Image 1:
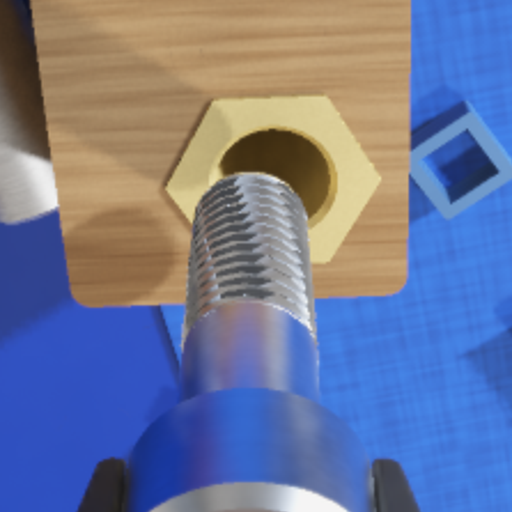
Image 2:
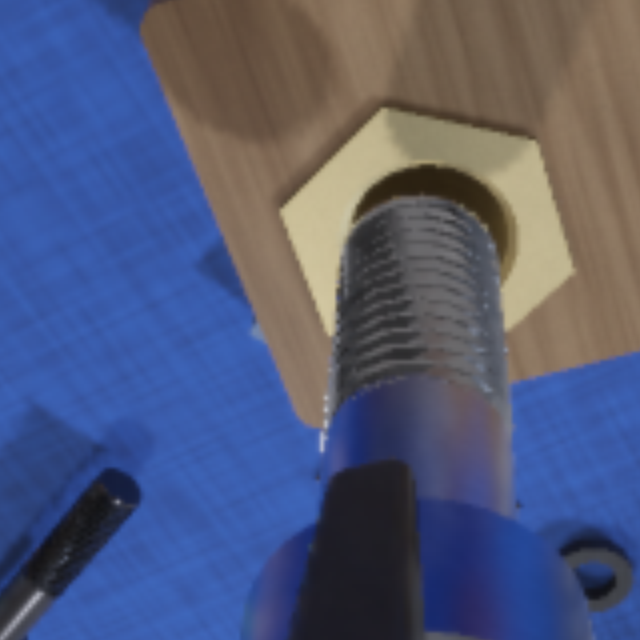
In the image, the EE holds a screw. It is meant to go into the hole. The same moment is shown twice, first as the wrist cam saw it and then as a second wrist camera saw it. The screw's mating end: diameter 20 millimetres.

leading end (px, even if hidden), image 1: (249, 220)
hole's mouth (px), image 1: (273, 184)
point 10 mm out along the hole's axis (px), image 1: (274, 210)
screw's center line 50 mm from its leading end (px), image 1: (249, 397)
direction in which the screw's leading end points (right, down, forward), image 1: [0.01, -0.55, 0.84]
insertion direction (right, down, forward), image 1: [0.01, -0.55, 0.84]
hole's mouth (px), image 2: (428, 241)
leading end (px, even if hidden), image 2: (419, 263)
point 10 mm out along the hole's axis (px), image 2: (428, 280)
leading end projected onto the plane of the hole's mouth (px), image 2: (419, 213)
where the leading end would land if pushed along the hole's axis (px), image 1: (249, 184)

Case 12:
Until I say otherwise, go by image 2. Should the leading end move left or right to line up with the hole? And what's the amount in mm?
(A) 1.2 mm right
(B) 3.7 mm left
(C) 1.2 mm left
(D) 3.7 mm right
A

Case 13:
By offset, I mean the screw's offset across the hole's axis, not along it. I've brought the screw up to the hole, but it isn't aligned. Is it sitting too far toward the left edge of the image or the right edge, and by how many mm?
The left edge, 1.2 mm

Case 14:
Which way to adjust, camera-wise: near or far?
Far.

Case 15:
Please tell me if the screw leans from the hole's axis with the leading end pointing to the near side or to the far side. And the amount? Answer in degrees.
0°

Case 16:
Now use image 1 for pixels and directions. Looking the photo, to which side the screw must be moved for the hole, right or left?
Right

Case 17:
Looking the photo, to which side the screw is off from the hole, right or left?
Left
